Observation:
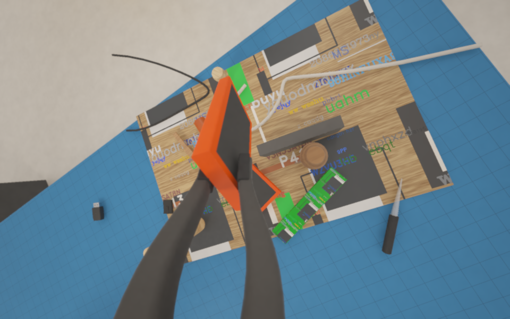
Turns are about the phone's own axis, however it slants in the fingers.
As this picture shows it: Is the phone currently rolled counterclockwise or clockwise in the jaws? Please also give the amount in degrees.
Counterclockwise, 21.5 degrees
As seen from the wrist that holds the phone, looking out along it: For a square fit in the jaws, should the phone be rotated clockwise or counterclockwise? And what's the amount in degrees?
Clockwise, 21.5 degrees
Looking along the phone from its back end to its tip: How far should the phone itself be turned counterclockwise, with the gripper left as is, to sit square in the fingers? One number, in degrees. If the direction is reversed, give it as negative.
-21.5
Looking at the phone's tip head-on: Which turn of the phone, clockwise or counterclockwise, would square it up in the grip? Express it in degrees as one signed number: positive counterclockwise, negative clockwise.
+21.5
